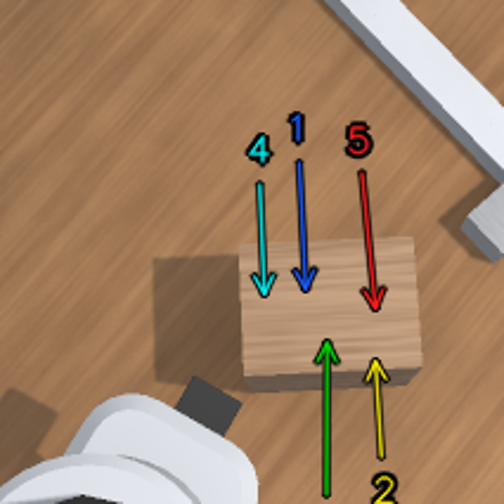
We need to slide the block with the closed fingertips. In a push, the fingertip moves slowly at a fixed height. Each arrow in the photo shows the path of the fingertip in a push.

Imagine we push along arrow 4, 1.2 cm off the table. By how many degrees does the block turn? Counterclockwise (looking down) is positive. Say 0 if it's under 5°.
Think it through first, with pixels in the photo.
The push goes from (259, 184) to (264, 294).
In the photo, it goes mostly down.
The center of mass is at (327, 319). Projected to the push's height, it's at (326, 327).
The push's line passes left of the center of mass.
Pushing down, left of the center of mass, turns it counterclockwise.
Answer: 41
